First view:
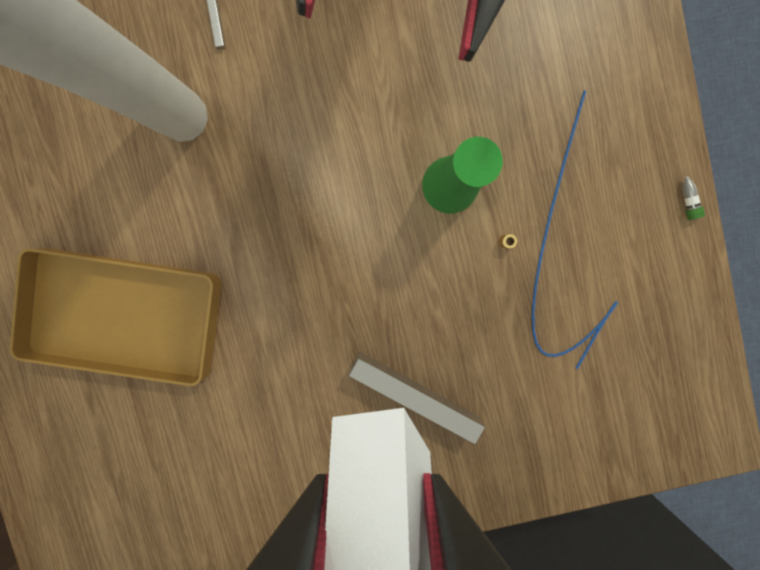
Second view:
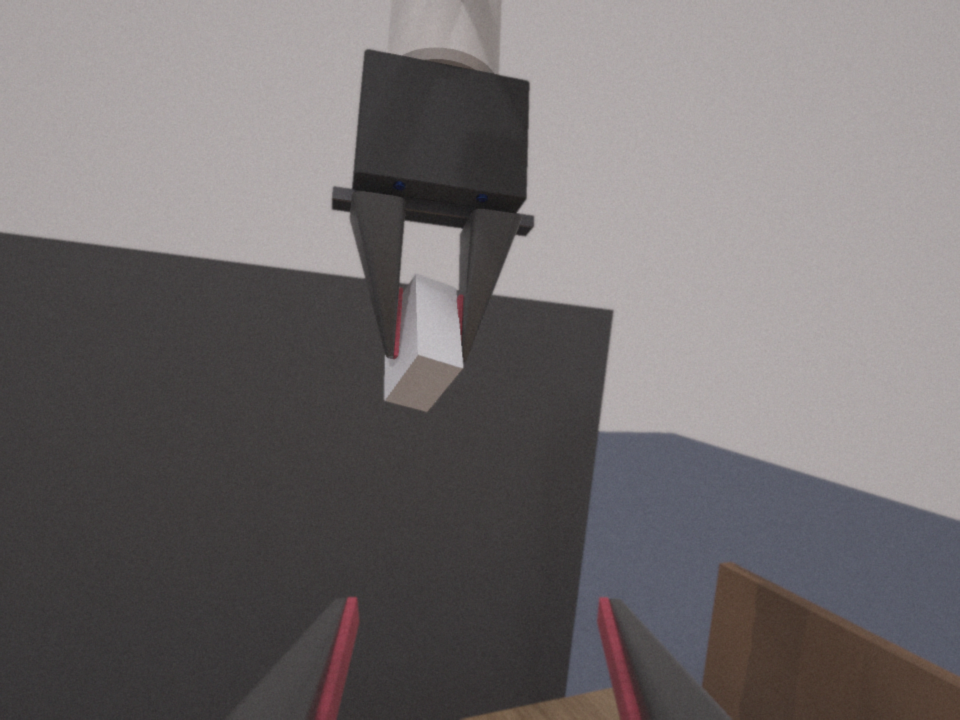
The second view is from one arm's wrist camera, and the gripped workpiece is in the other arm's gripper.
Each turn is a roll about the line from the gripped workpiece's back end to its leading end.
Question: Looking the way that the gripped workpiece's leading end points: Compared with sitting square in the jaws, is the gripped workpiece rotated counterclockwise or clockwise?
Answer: counterclockwise
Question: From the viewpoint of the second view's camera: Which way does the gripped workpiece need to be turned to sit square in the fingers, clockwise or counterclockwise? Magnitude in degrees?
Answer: 17° counterclockwise
